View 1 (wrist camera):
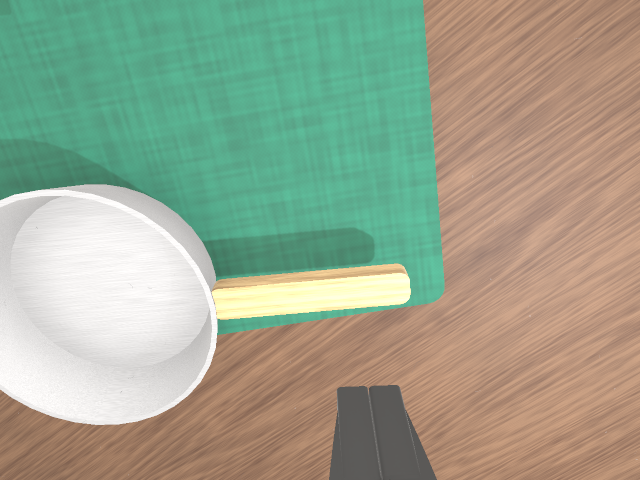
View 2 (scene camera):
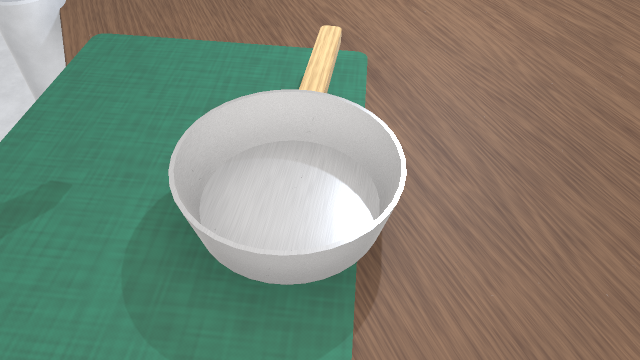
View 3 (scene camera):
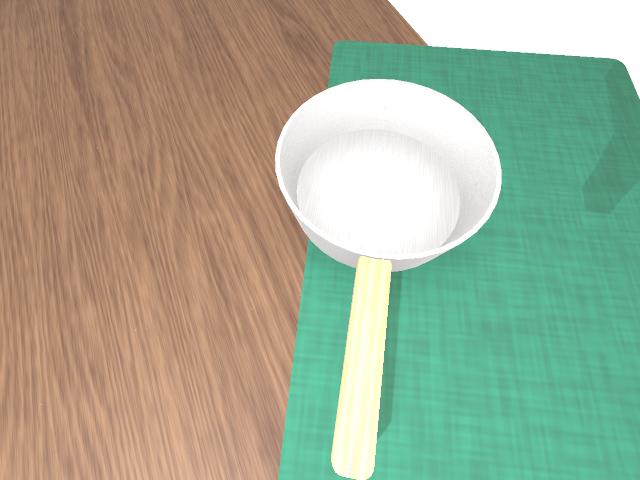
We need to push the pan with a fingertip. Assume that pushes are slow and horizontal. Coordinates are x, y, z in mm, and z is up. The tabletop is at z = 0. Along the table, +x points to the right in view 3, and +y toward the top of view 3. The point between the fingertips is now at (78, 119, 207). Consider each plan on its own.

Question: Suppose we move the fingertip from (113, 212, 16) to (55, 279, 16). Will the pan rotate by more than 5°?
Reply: No.

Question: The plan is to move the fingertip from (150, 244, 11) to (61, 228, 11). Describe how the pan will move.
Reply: It slides, and turns clockwise by about 30° (seen from above).

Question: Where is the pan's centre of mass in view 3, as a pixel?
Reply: (379, 189)

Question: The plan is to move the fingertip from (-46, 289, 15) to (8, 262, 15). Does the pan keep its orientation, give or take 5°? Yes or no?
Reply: No

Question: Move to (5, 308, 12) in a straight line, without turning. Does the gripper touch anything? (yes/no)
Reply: no

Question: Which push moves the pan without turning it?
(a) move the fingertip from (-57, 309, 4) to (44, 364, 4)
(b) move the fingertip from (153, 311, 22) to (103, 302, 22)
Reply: (b)

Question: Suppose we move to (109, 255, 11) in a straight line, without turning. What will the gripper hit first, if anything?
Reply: The pan
